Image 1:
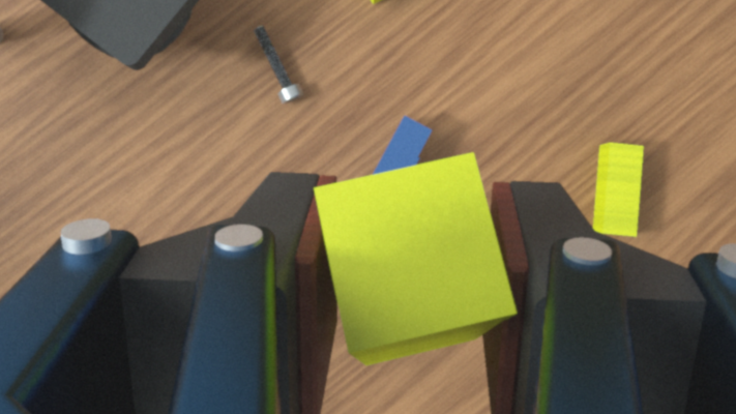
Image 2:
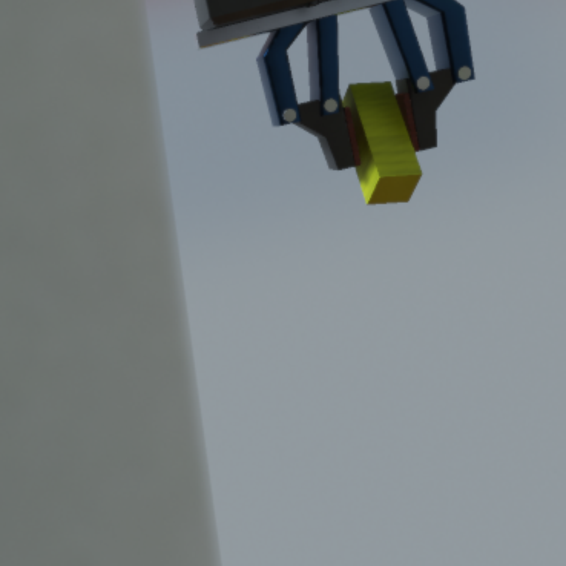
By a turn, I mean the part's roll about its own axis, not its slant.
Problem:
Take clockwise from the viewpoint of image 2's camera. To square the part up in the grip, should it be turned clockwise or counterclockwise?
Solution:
counterclockwise
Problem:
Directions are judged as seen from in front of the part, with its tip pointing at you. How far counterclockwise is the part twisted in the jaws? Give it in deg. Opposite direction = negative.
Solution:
-15
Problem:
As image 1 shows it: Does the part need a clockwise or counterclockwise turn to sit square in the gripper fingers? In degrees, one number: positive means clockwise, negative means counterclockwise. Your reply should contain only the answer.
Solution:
15
